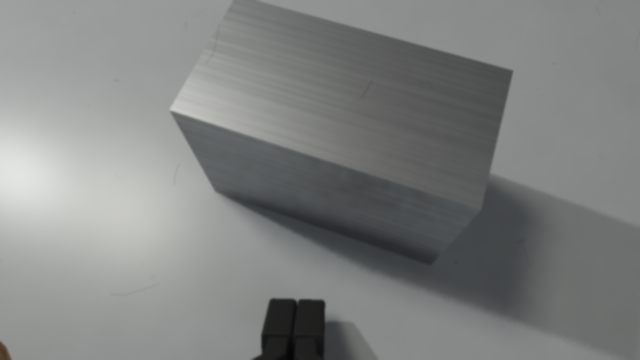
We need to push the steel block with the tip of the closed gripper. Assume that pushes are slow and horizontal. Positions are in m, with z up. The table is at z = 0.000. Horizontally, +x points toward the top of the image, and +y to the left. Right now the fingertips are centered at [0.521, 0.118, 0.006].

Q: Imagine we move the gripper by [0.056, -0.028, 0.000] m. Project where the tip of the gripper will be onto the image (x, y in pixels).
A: [369, 175]

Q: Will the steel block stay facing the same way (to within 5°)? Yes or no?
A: No
